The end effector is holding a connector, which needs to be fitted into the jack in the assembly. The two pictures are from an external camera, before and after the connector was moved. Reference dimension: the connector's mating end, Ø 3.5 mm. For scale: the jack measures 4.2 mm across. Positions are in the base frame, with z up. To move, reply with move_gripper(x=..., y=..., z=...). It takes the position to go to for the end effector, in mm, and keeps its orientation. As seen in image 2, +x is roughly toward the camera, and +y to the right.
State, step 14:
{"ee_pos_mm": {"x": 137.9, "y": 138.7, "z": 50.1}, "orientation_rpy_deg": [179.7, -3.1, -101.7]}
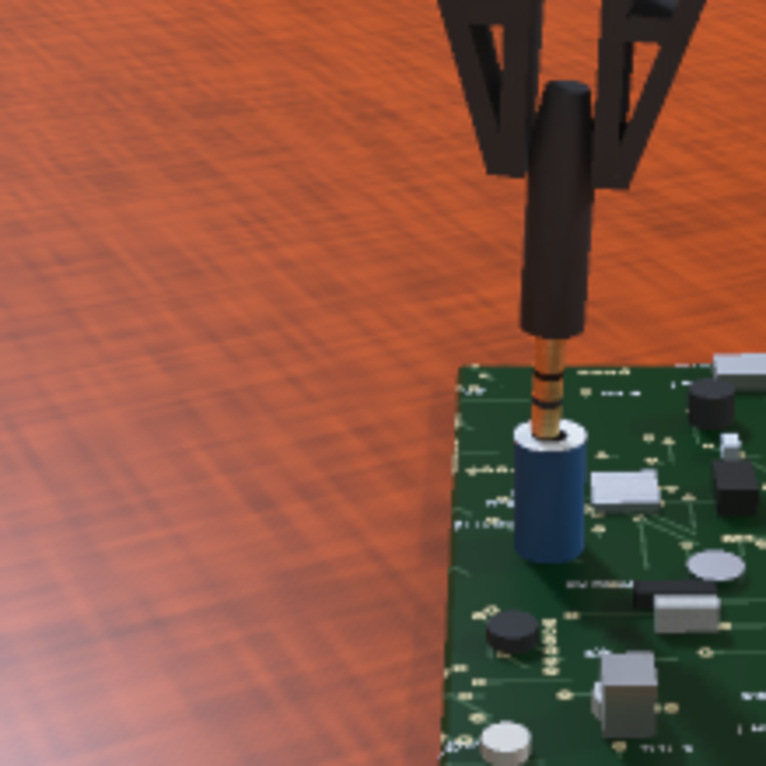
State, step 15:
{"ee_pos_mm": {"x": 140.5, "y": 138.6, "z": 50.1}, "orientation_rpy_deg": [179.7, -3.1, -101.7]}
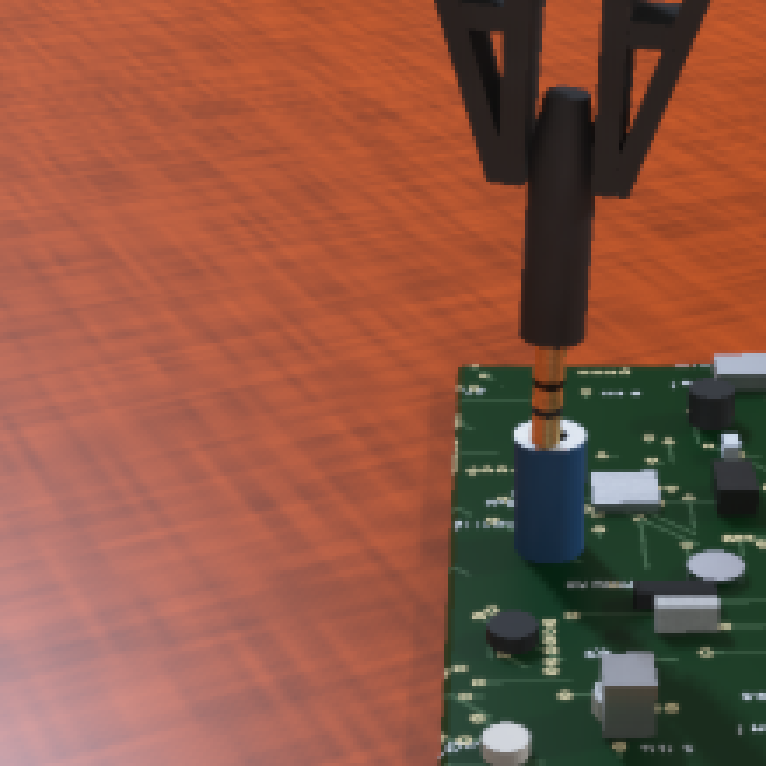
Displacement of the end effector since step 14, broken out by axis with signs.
{"x": 2.6, "y": -0.1, "z": 0.0}
